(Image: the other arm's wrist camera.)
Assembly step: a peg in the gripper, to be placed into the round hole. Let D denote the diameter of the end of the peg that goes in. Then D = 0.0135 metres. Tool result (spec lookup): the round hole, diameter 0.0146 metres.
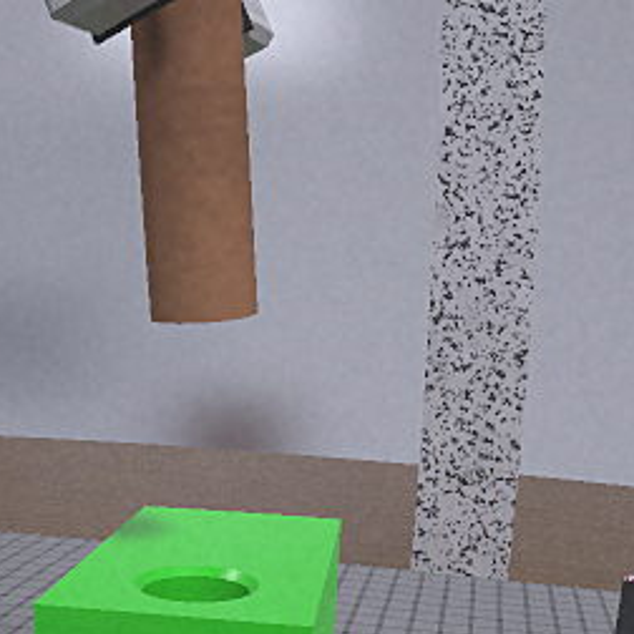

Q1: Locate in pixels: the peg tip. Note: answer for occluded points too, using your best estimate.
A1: [204, 315]

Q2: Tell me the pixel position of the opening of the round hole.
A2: [196, 582]

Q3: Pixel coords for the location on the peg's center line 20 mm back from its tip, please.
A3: [194, 158]

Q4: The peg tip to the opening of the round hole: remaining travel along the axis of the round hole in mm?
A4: 35.3 mm

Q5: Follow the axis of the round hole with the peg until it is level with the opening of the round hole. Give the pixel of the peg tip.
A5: [196, 583]

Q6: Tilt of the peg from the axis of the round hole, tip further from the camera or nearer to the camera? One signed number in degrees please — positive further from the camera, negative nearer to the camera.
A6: 6

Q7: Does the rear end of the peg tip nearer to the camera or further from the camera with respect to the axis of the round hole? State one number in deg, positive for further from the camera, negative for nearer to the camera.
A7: -6
